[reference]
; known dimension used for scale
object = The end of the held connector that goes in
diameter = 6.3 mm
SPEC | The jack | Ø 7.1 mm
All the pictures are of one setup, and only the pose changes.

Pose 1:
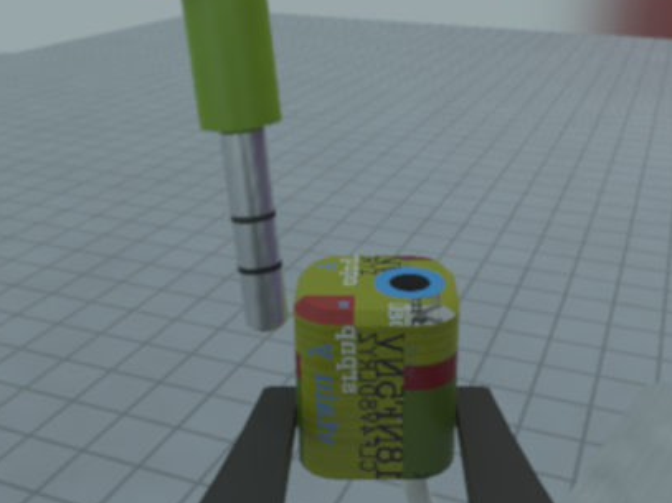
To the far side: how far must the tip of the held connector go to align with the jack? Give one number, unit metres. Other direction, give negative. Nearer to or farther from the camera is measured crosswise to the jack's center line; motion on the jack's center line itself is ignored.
0.0187
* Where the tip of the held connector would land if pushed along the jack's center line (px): [269, 341]

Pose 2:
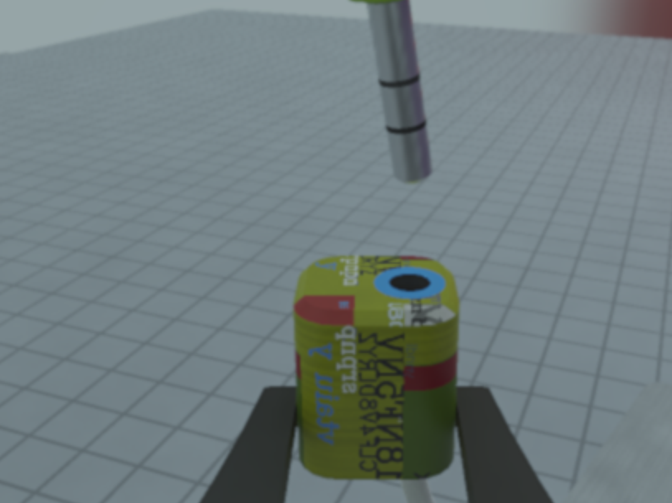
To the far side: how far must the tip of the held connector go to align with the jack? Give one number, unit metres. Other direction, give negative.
0.0017
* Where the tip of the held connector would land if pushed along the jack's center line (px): [412, 287]

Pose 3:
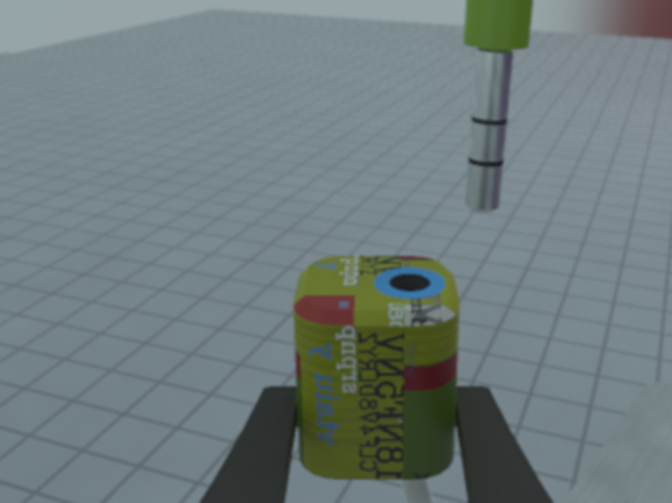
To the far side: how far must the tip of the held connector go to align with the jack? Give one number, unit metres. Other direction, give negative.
-0.0160
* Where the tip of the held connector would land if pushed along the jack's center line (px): [480, 247]
